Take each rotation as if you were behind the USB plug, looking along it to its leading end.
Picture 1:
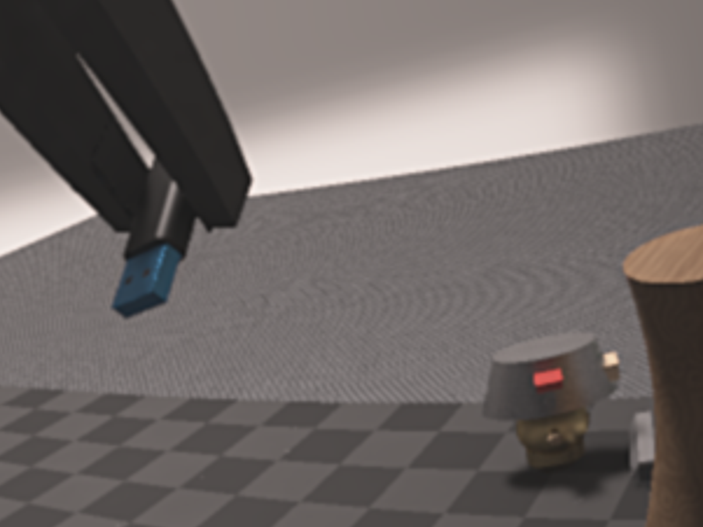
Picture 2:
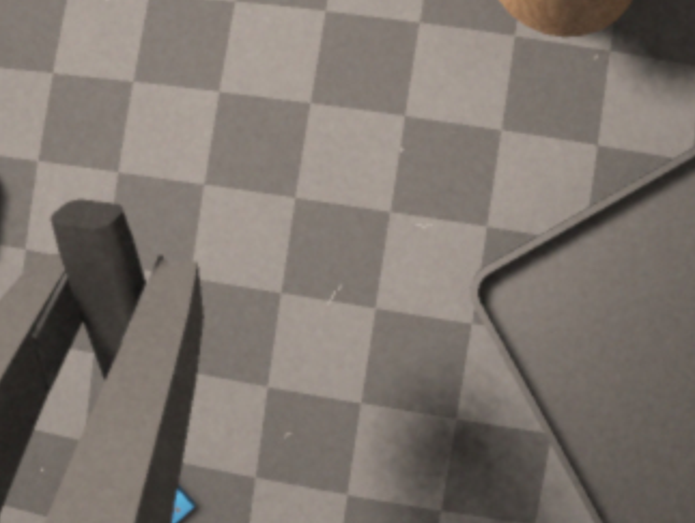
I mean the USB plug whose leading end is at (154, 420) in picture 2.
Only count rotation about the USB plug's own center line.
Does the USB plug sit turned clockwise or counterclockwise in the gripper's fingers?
Clockwise
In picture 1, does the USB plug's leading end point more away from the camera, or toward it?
Toward
